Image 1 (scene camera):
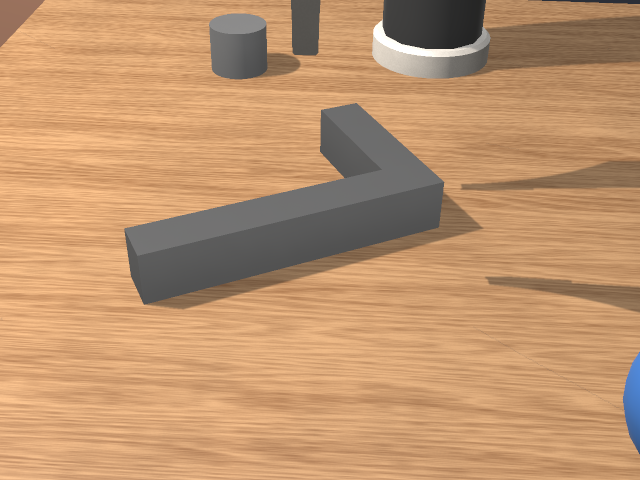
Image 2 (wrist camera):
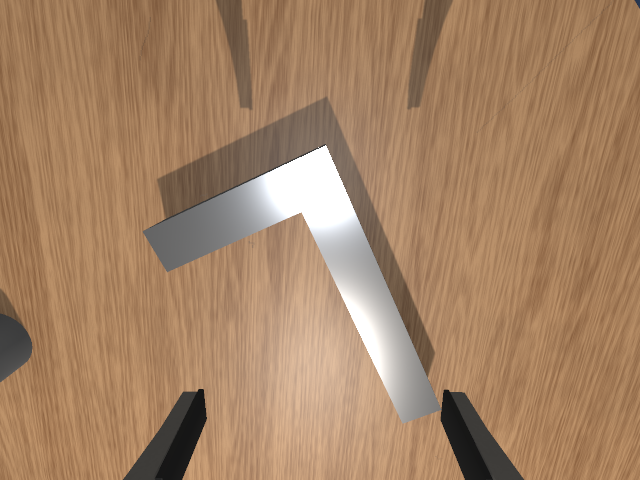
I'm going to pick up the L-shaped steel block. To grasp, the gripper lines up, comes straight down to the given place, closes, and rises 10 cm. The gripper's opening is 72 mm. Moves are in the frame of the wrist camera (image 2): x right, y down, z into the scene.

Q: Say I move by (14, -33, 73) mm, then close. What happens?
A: The fingers miss it, and close on air.

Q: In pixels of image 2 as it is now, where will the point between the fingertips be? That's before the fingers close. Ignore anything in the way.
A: (349, 273)
